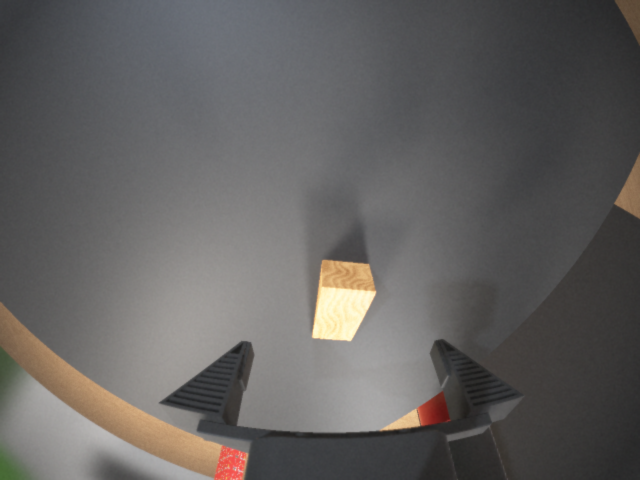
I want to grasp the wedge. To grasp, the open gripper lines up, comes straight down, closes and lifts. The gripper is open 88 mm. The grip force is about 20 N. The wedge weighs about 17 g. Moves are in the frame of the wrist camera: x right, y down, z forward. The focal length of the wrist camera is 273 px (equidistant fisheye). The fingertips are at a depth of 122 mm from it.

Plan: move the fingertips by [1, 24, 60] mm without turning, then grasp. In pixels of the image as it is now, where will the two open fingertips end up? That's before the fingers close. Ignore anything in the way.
[276, 347] and [398, 346]

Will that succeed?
No.

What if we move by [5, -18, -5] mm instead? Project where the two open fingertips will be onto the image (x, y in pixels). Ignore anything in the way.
[258, 315] and [448, 313]

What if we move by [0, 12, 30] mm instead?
[265, 347] and [411, 346]

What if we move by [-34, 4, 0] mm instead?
[190, 348] and [364, 358]

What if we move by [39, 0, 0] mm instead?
[334, 350] and [494, 337]
